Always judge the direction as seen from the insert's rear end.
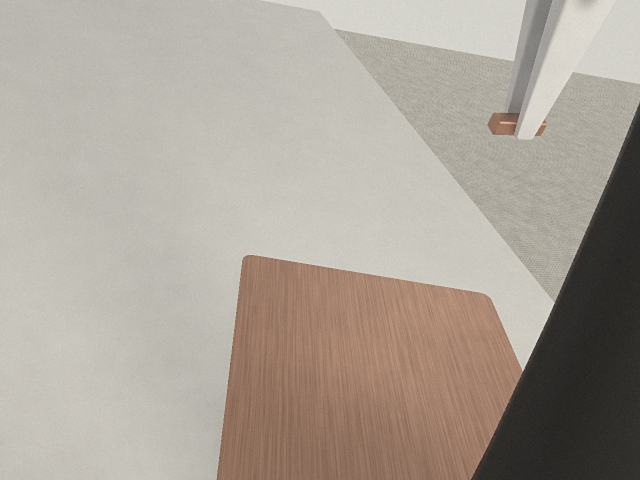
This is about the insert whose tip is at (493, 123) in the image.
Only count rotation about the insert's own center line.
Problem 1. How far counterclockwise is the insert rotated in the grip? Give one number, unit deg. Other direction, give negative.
14

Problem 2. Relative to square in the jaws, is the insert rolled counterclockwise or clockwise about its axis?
Counterclockwise
